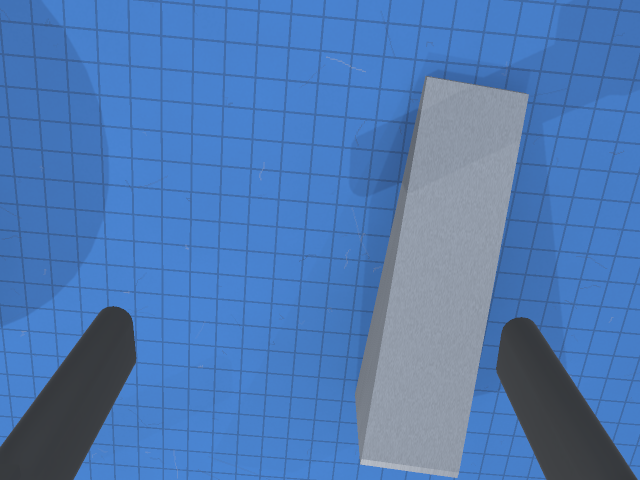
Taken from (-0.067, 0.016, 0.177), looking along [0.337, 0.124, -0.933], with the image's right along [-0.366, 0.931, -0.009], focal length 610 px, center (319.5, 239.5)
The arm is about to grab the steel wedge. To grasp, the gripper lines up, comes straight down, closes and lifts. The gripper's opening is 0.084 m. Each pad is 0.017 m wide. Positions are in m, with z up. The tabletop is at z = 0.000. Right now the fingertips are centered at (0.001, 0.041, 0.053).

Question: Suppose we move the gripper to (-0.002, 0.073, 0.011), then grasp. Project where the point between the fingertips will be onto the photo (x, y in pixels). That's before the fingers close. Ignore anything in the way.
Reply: (422, 296)

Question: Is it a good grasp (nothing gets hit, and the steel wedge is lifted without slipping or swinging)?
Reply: Yes
